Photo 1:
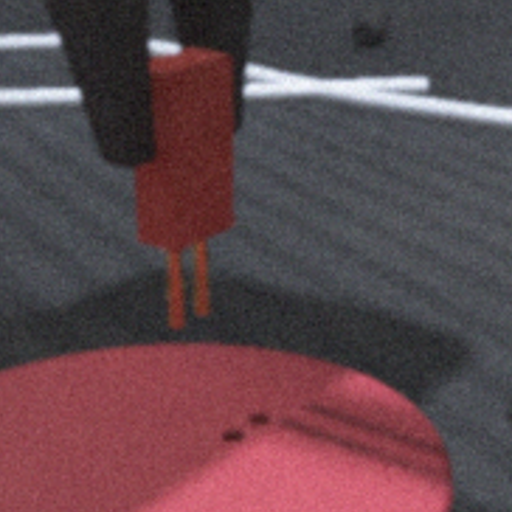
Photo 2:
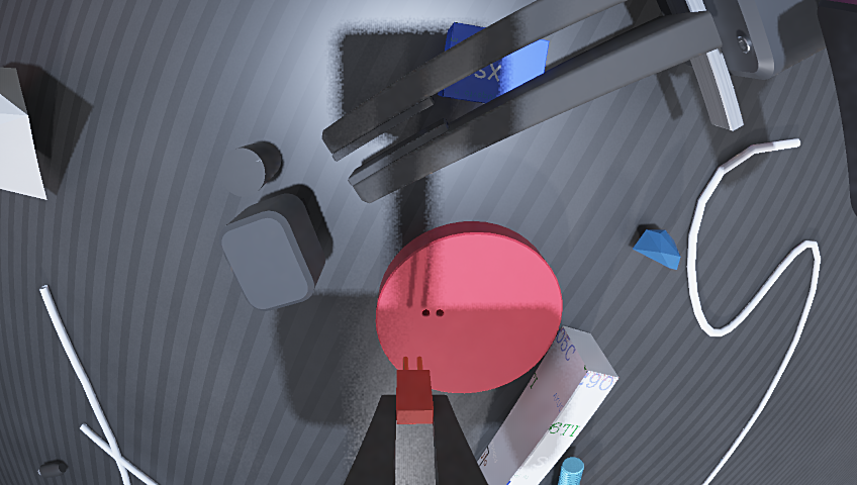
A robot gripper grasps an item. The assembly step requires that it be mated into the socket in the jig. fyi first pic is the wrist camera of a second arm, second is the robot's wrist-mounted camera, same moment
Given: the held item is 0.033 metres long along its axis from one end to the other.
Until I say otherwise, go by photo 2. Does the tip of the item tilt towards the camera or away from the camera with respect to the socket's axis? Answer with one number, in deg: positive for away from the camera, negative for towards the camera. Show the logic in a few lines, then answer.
Tip at (412, 358)
30 mm back along its center line: (414, 410)
If it were straight, that would be at (413, 415)
The difference has a component of 4.6 px towards the camera
At about 2.27 px/mm, that's 4.6 / 2.27 = 2.0 mm
Its rear end leans asin(2.0 / 30) = 4° that way, so its tip points away from the camera
Final answer: 4

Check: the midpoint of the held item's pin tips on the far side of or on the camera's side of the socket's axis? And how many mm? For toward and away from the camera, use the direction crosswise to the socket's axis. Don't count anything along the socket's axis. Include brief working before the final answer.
Photo 2: tip at (412, 358), socket at (432, 313)
Photo 1: tip at (190, 318), socket at (248, 427)
Let g be the gap along the axis, d the offset away from photo 2's camera, and s the offset to the right in photo 2
s ≈ -8.4 mm
In photo 2 it looks 16.1 mm out along the axis: 0.51 g + 0.86 d + 0.04 s = 16.1
In photo 1 it looks 14.5 mm out along the axis: 0.89 g + 0.27 d - 0.37 s = 14.5
Solving: g = 8.5 mm, d = 14.0 mm
Final answer: 14.0 mm to the far side

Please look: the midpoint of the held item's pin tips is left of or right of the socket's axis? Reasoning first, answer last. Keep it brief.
Tip at (412, 358), socket at (432, 313)
Gap along the axis ≈ 8.5 mm
Pushed straight in, it lands at (412, 345)
Its miss has a component of 22.4 px left
Scale that way ≈ 2.67 px/mm
Offset = 22.4 / 2.67 = 8.4 mm
Final answer: left

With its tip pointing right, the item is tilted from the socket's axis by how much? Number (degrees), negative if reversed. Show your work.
Tip at (412, 358)
30 mm back along its center line: (414, 410)
If it were straight, that would be at (413, 415)
The difference has a component of 1.3 px right
At about 3.25 px/mm, that's 1.3 / 3.25 = 0.4 mm
Its rear end leans asin(0.4 / 30) = 1° that way, so its tip points left
Final answer: -1
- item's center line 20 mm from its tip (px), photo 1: (185, 169)
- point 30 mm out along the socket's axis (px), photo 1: (232, 187)
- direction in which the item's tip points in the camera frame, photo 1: [-0.05, 0.88, 0.47]
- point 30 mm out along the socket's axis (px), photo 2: (437, 362)
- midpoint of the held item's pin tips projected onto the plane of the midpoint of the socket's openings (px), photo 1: (195, 378)

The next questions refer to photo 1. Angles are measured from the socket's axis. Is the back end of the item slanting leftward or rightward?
It slants rightward.
